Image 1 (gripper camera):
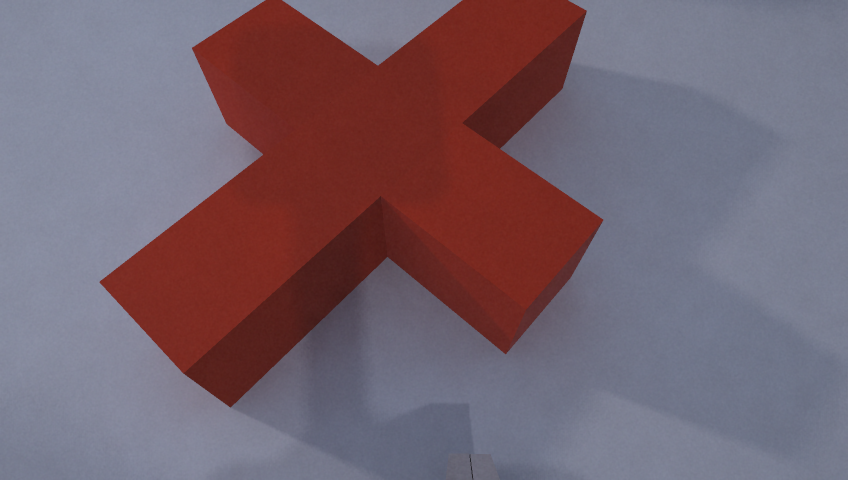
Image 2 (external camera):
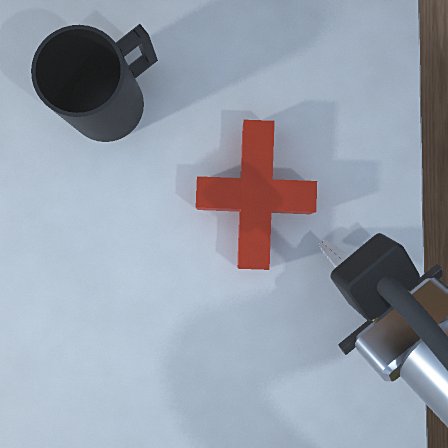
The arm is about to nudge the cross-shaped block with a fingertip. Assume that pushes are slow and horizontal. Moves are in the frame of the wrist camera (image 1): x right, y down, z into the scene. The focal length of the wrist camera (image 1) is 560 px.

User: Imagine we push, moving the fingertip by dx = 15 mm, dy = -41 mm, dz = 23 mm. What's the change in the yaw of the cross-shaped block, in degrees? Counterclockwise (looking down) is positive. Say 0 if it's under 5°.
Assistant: 14
